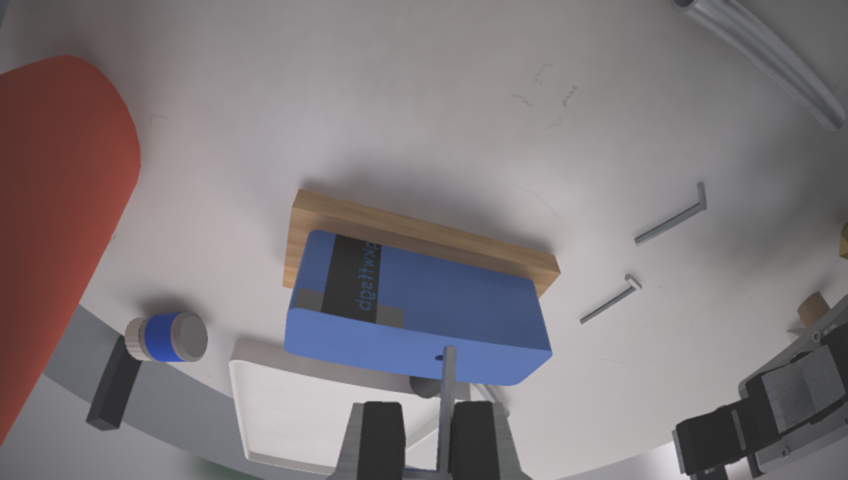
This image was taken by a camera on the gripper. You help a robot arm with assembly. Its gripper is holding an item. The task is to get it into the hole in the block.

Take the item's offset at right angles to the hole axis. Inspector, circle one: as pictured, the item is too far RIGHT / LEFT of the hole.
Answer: Right
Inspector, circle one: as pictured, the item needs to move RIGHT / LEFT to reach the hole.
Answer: Left
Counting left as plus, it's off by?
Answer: -2.5 mm
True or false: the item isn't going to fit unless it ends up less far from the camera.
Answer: False
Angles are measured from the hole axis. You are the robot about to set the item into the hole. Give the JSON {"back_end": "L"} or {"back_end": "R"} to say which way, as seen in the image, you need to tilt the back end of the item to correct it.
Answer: {"back_end": "R"}
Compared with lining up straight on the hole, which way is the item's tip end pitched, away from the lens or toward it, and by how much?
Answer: Toward the lens, 6°
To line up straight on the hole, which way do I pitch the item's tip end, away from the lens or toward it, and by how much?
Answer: Away from the lens, 6°
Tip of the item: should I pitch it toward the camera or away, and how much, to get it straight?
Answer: Away, 6°
